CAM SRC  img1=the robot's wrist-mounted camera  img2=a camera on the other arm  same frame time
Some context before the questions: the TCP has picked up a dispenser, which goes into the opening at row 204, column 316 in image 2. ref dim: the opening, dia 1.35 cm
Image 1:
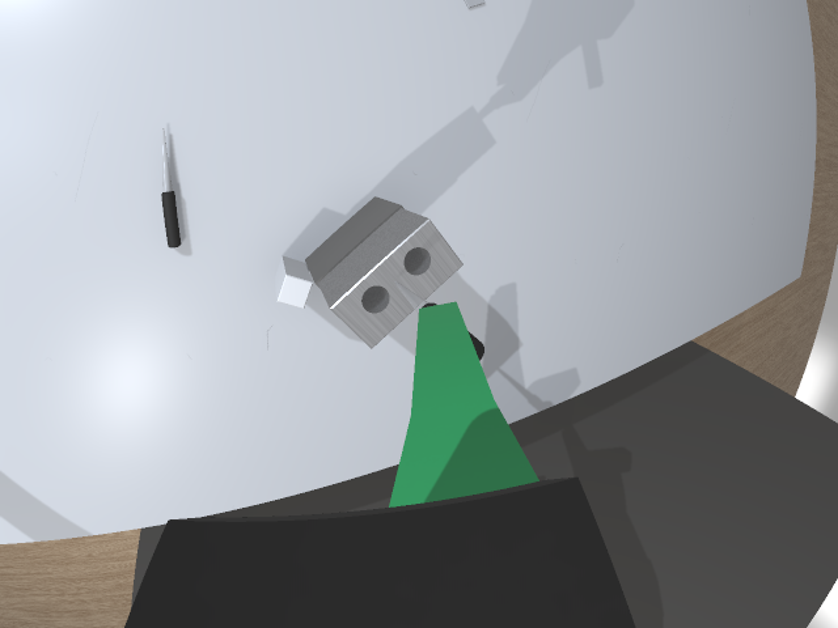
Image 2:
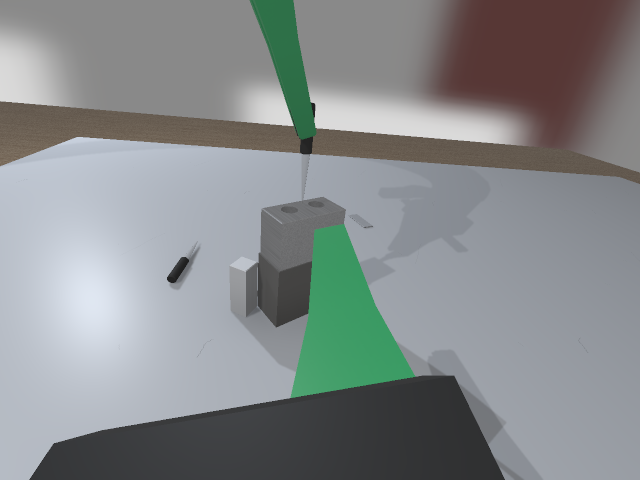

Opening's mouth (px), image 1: [417, 261]
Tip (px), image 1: [396, 282]
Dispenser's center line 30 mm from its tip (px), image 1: [419, 304]
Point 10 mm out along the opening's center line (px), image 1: [425, 266]
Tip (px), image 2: [302, 203]
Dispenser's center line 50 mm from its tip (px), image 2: [306, 139]
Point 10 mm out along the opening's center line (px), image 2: [317, 192]
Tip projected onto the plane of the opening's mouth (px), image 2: [301, 206]
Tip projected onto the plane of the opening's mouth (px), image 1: [394, 280]
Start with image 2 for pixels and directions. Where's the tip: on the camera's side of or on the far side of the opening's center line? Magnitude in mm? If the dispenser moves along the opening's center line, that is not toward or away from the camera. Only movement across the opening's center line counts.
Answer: Camera's side, 8.2 mm
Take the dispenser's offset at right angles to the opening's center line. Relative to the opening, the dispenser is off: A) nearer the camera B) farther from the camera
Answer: A
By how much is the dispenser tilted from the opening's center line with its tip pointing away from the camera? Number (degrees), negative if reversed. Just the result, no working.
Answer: 0
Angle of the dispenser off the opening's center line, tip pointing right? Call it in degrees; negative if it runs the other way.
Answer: 0
